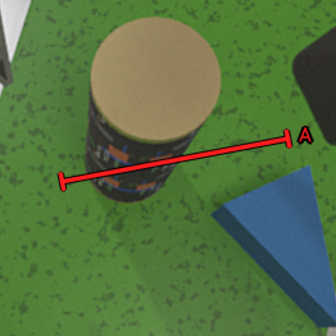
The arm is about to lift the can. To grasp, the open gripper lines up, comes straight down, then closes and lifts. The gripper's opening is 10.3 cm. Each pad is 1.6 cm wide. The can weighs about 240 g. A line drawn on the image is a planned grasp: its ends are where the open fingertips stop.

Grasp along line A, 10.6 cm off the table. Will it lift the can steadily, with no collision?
No
